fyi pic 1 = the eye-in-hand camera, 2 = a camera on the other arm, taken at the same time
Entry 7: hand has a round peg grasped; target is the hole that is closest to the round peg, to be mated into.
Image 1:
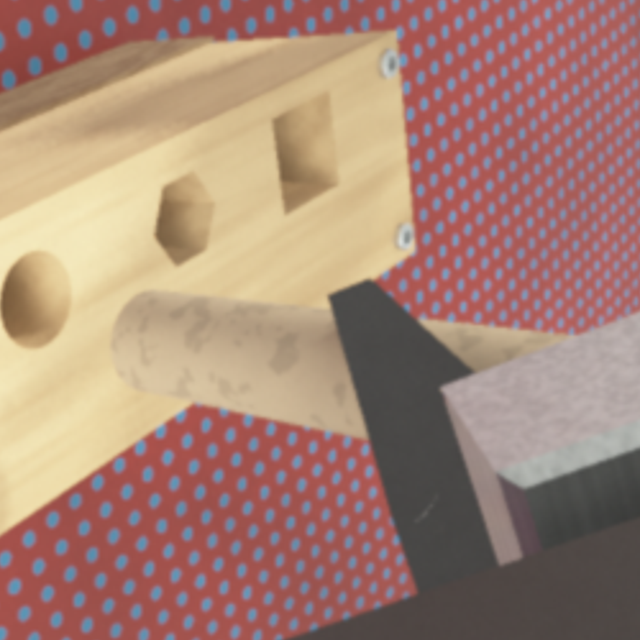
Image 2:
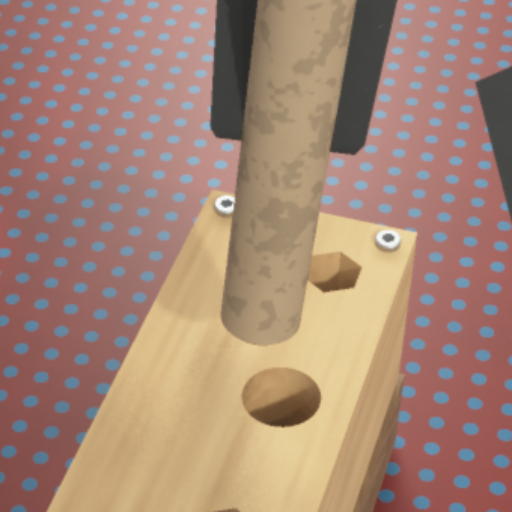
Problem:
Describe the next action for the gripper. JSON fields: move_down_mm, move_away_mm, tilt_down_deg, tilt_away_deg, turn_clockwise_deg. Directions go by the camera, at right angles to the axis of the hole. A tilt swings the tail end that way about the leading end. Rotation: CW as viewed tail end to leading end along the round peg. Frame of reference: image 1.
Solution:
{"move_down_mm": -3.5, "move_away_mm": -3.3, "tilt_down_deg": 0, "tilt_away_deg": 7, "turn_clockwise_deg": 0}
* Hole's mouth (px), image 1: [36, 300]
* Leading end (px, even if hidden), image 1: [141, 339]
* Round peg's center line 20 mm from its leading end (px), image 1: [236, 354]
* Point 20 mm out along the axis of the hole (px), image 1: [126, 313]
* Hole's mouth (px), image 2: [281, 396]
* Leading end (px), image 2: [259, 325]
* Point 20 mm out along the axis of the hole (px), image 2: [283, 329]
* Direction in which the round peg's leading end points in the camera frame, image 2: [-0.06, 0.72, 0.69]
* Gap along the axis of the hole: 20.8 mm
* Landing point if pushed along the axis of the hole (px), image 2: [258, 395]
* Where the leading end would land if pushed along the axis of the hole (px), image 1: [47, 323]
